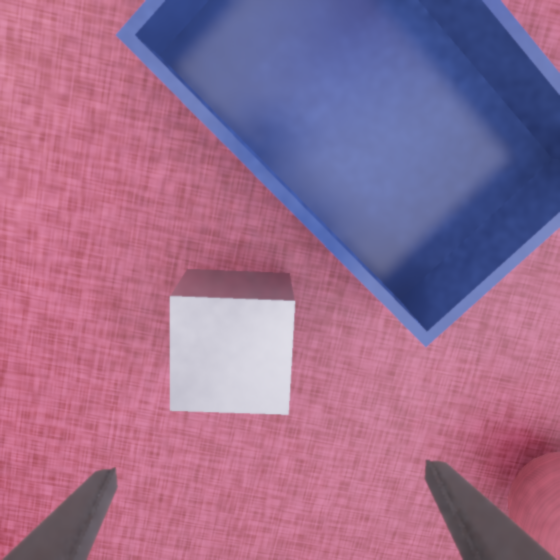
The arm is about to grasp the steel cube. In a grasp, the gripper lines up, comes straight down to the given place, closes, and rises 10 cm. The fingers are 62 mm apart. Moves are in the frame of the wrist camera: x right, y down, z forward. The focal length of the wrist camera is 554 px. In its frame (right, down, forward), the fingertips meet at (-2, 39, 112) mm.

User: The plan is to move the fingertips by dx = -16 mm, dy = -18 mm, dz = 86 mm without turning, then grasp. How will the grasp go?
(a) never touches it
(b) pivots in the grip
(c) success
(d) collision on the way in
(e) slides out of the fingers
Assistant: c

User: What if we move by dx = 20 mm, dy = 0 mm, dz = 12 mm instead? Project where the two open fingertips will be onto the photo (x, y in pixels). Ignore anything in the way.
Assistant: (225, 457) and (501, 450)

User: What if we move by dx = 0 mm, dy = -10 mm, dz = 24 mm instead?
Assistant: (145, 402) and (399, 396)

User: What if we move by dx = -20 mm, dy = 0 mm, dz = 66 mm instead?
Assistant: (115, 403) and (308, 398)

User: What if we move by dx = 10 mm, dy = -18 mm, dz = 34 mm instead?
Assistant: (193, 360) and (429, 355)

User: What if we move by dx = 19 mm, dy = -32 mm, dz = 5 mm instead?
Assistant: (213, 315) and (507, 309)

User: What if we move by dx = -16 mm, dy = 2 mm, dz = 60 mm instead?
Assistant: (124, 412) and (324, 408)
